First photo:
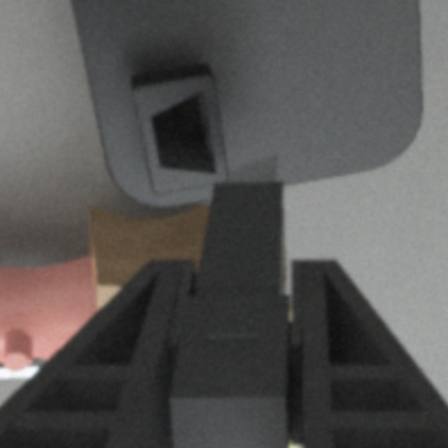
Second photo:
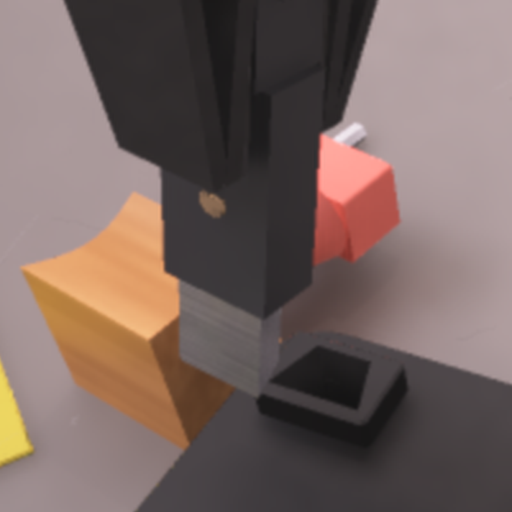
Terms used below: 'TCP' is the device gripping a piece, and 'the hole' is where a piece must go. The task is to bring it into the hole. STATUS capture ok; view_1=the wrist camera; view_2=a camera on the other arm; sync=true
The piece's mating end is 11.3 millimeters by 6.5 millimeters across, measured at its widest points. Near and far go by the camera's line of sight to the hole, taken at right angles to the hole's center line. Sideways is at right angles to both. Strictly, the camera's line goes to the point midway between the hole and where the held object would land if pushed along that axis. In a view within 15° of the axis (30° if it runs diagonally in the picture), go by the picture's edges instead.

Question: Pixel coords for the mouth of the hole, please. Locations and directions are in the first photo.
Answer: [183, 137]
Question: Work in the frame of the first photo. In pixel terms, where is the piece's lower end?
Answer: [255, 192]
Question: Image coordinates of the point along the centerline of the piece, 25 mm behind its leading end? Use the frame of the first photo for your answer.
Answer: [247, 275]
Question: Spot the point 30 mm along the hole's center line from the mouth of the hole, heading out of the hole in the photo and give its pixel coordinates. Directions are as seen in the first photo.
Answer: [214, 248]
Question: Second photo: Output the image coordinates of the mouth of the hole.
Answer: [328, 374]
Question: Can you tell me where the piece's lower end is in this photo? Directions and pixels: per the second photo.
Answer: [237, 365]
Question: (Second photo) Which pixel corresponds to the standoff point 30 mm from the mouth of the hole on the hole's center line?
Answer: [286, 192]
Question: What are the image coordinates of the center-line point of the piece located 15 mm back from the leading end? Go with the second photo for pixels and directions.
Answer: [239, 265]
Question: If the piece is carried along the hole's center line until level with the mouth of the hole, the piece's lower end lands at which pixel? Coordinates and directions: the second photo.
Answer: [249, 405]
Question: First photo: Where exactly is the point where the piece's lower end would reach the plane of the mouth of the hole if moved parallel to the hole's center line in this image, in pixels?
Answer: [245, 168]
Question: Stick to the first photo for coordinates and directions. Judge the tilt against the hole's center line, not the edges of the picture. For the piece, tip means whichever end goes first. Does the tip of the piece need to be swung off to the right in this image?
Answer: No.
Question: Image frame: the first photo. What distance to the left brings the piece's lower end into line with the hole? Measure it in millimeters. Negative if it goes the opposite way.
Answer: 7.0
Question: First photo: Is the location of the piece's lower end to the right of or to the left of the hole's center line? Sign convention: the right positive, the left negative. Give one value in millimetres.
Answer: 7.0
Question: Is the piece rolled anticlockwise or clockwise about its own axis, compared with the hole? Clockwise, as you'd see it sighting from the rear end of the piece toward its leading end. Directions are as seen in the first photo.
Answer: clockwise
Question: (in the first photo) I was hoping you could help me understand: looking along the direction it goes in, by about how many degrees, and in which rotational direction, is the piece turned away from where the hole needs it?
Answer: 5° clockwise
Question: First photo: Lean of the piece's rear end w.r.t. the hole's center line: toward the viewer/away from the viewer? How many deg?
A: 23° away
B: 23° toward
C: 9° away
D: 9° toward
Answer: D
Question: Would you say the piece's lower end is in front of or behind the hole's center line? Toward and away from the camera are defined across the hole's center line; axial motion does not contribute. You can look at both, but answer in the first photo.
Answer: behind
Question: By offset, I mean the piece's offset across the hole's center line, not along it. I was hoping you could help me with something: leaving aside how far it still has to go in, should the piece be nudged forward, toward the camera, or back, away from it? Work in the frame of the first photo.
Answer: forward
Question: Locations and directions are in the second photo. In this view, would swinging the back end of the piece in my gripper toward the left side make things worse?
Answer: No
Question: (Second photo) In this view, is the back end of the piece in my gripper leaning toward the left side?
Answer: No
